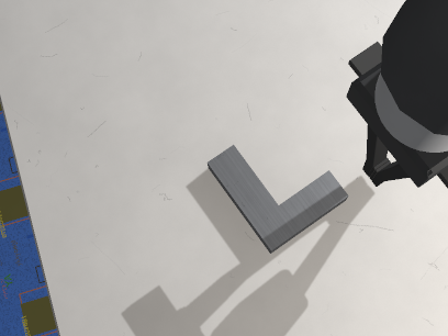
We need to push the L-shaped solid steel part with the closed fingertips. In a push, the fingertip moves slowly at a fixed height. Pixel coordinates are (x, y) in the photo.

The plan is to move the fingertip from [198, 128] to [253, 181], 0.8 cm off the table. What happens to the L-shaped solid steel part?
It slides along with almost no turn.
